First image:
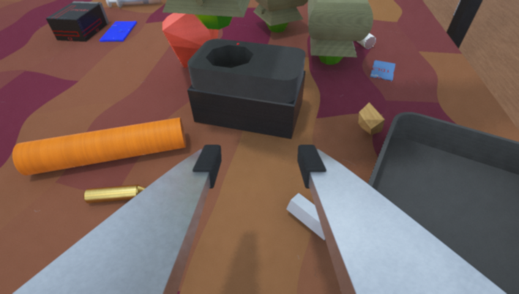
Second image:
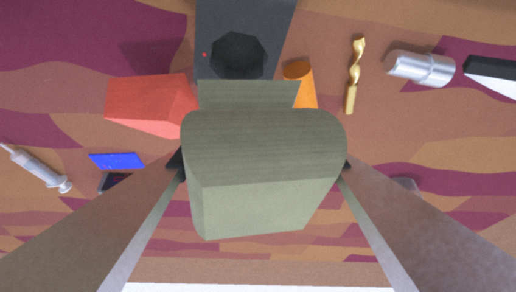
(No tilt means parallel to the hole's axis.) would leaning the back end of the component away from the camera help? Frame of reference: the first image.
yes

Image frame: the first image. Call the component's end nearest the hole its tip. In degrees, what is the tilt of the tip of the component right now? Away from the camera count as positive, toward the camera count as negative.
+9°

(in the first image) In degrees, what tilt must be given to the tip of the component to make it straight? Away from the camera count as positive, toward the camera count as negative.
-9°

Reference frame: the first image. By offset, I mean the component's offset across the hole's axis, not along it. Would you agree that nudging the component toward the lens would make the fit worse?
Yes

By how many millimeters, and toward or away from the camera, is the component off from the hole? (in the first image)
1.6 mm toward the camera.

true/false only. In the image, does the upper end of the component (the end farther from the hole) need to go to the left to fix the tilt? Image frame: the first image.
false

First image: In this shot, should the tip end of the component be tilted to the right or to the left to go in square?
It should be tilted to the left.

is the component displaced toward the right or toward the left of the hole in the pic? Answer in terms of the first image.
toward the left

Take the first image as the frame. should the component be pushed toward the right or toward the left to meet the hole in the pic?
toward the right

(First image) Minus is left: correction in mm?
6.4 mm
